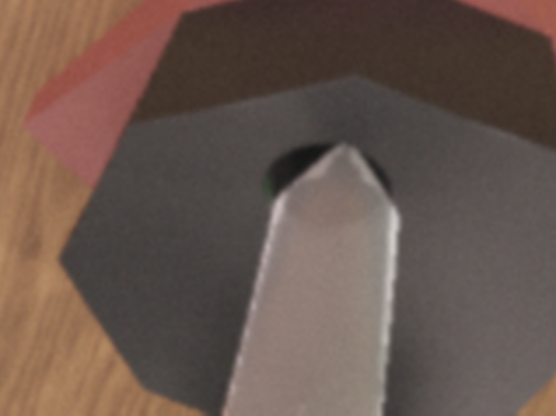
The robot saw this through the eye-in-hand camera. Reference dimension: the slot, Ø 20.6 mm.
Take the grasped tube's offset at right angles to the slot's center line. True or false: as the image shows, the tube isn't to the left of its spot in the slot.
True

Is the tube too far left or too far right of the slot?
right

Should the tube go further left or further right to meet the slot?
left

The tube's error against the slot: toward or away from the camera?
Toward

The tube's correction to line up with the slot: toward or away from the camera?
Away
